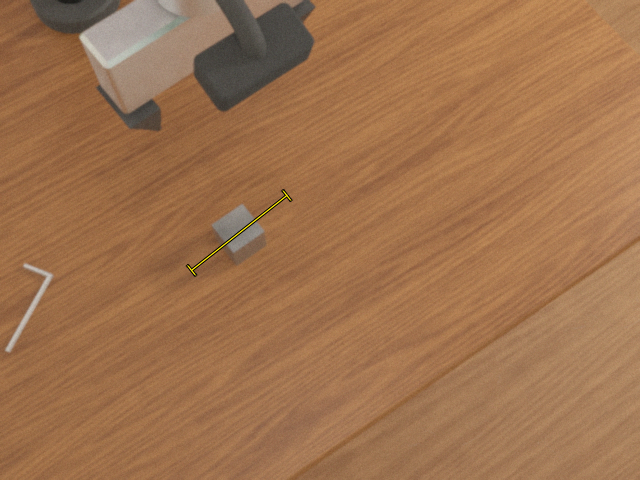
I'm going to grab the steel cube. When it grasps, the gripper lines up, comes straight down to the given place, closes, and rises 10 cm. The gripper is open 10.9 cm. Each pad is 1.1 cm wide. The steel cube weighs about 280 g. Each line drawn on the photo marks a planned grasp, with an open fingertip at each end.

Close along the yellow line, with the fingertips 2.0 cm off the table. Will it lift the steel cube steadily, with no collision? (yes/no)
yes
